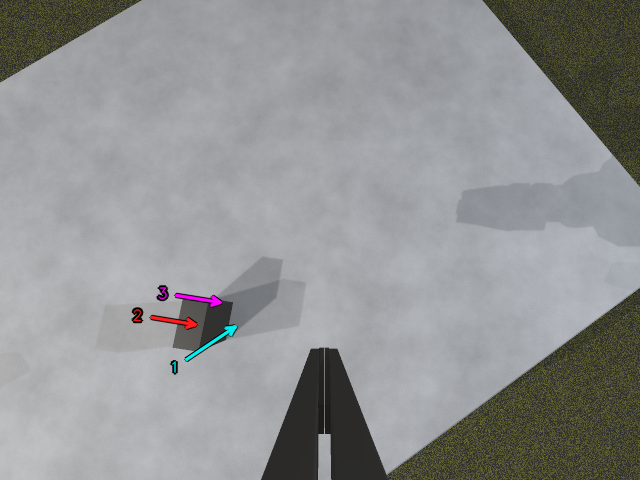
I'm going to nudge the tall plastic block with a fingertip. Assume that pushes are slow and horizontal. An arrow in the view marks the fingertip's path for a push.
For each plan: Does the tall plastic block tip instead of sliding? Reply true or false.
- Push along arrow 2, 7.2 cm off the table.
true
